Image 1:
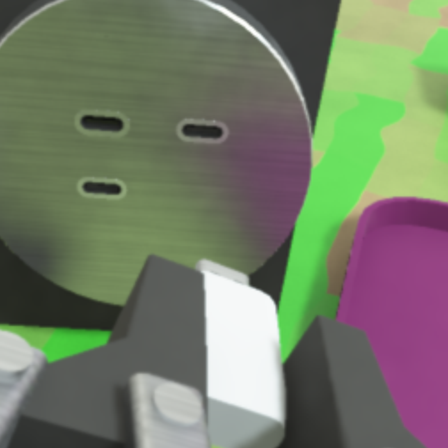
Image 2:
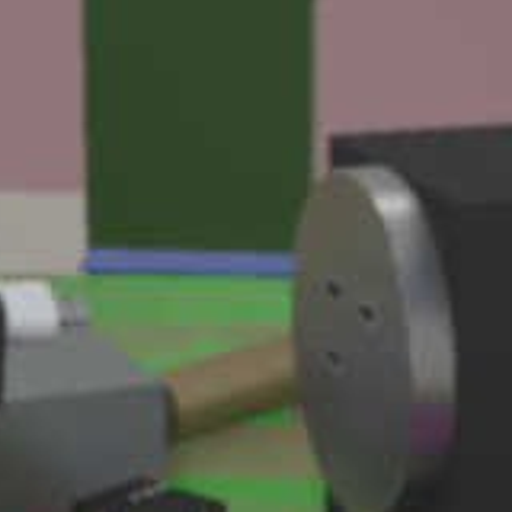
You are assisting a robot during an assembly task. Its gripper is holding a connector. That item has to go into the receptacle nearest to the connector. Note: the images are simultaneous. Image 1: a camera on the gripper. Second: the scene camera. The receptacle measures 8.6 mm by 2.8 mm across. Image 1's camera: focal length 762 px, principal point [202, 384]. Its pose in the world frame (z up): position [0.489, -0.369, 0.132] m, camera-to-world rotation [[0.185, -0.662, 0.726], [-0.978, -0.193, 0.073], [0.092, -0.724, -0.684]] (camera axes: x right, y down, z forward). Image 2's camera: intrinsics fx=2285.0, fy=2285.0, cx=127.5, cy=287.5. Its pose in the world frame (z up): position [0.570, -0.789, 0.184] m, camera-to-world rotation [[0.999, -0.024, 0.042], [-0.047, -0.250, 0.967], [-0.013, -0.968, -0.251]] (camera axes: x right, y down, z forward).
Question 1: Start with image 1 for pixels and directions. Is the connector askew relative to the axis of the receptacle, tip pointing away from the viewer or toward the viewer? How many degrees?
1° away
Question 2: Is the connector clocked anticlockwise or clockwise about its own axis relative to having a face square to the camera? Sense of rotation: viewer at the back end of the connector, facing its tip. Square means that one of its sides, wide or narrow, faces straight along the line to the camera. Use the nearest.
clockwise
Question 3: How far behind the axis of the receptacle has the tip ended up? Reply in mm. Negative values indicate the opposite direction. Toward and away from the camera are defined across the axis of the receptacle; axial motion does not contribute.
-5.6
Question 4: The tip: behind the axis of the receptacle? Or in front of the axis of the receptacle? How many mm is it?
5.6 mm in front
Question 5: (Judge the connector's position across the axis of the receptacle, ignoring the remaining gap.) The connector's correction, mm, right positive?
-2.1 mm
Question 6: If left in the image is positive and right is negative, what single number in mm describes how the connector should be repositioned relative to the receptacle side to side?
+2.1 mm
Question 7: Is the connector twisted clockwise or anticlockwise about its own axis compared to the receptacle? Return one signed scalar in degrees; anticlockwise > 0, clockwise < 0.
-19
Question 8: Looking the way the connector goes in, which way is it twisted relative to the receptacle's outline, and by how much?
Clockwise, 19°
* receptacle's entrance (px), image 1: [202, 131]
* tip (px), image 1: [222, 272]
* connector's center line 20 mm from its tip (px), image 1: [225, 362]
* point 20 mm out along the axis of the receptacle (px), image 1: [204, 178]
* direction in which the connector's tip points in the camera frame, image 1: [0.00, -0.68, 0.74]
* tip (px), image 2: [85, 309]
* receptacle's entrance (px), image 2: [367, 313]
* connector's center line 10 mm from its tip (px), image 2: [35, 312]
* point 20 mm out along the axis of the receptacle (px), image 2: [273, 321]
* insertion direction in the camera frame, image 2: [0.97, -0.07, 0.24]
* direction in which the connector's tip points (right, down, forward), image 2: [0.97, -0.06, 0.23]
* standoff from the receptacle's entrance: 58.7 mm
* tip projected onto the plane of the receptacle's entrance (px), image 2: [370, 287]
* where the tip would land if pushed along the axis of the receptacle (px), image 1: [211, 104]
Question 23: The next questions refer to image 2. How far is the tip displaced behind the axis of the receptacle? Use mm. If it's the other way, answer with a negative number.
-2.8
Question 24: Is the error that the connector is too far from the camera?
No
